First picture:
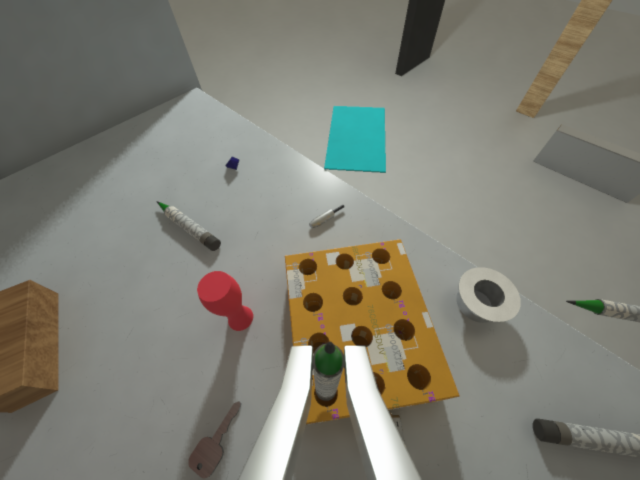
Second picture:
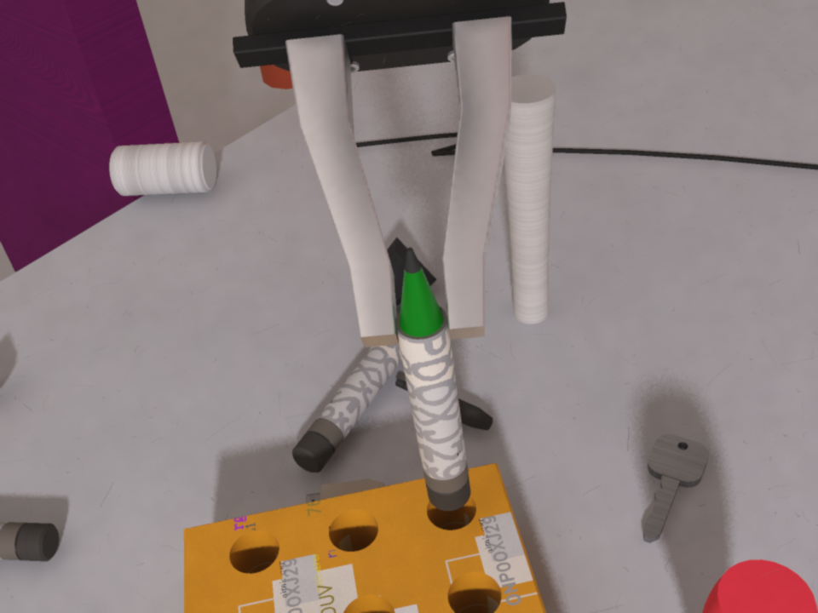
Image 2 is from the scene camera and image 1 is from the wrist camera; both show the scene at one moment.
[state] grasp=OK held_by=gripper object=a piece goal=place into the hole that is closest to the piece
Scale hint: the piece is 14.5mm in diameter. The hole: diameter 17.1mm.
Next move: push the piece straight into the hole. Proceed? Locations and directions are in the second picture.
No. Tilt the piece's tail end 2 deg away from the viewer, pivoting on its lower end. Shift the piece 2 mm away from the viewer. Then slide it straight in.
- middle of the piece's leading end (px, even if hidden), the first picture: (325, 388)
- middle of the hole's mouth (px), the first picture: (326, 392)
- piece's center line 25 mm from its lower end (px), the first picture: (326, 382)
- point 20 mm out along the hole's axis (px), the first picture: (325, 389)
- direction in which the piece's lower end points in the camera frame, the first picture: [0.00, 0.59, 0.81]
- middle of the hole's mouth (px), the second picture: (451, 509)
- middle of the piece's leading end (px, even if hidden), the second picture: (449, 494)
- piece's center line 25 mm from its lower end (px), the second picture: (442, 448)
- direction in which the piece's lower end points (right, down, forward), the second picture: [0.12, 0.71, 0.69]
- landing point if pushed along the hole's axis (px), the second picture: (451, 513)
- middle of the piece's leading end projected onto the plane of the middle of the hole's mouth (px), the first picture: (326, 390)

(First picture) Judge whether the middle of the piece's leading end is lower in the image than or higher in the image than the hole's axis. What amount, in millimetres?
2 mm higher

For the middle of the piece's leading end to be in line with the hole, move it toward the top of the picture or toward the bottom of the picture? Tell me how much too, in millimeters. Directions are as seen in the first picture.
2 mm down
